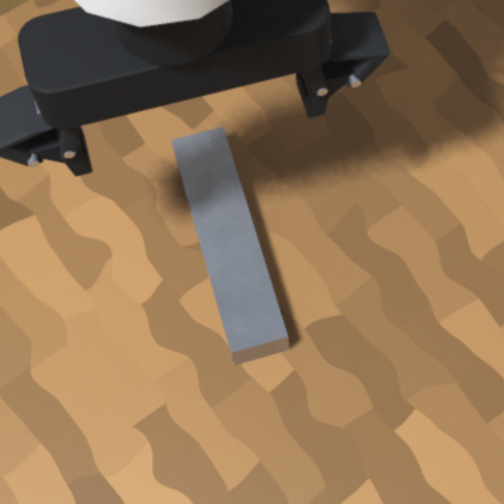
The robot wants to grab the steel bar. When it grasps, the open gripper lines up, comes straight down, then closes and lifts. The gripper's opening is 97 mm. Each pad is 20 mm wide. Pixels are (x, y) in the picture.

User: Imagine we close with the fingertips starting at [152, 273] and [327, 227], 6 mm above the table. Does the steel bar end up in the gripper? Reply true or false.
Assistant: true
